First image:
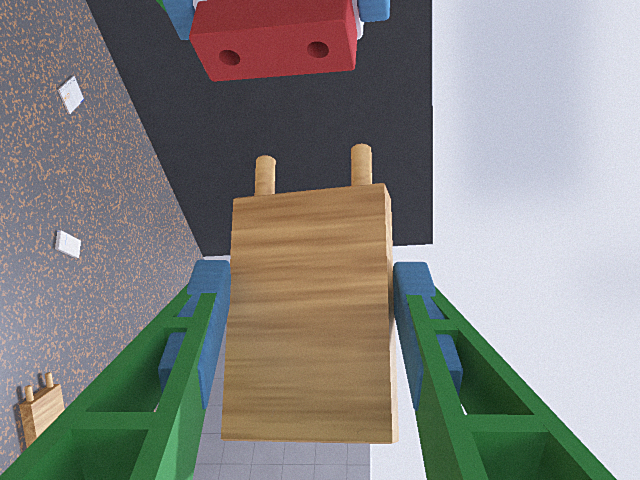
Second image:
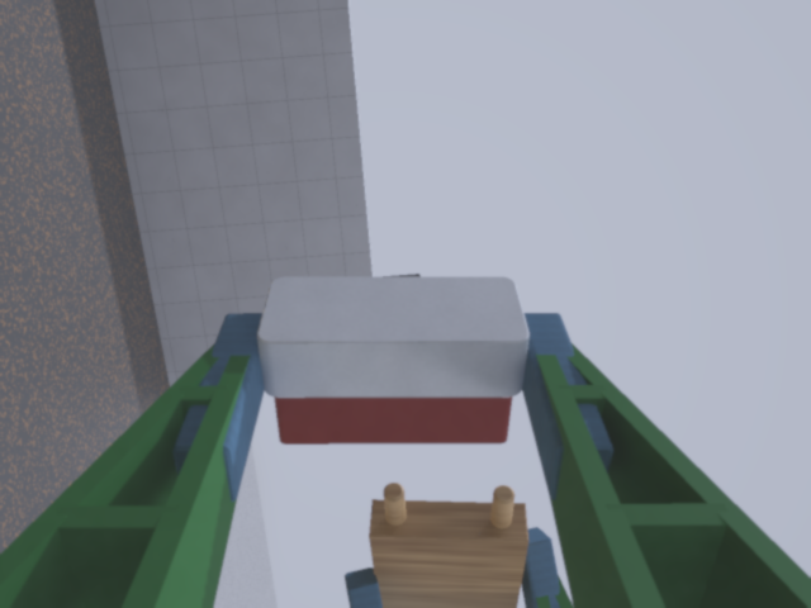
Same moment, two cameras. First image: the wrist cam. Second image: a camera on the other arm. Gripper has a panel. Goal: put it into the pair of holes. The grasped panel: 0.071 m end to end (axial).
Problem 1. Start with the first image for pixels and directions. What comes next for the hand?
Tilt the panel's rear end 5.6 degrees to the left and 8.4 degrees nearer to the camera, pivoting on its tip. Twist it 3.7 degrees clockwise, as seen from its rear end. Shift the panel 14 mm to the left and 1 mm nearer to the camera. Then push it straight in.

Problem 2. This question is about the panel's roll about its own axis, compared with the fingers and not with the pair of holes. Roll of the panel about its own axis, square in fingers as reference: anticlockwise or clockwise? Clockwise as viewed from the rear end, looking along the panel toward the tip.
anticlockwise
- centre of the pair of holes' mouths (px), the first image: [272, 53]
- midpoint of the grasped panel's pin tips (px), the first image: [312, 153]
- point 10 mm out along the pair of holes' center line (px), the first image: [268, 81]
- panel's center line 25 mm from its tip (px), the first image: [311, 244]
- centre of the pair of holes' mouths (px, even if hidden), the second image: [393, 412]
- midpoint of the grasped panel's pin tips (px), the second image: [448, 491]
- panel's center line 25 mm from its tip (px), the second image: [447, 543]
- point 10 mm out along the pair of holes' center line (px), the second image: [393, 447]
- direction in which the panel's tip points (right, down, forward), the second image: [-0.04, -0.72, -0.70]
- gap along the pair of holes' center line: 30 mm
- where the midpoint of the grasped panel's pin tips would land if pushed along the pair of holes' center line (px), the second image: [454, 393]
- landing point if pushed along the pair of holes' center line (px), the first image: [321, 65]

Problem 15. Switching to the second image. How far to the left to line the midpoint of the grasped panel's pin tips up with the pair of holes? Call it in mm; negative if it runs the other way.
13

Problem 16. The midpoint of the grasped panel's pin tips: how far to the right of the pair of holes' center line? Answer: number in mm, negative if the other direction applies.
13
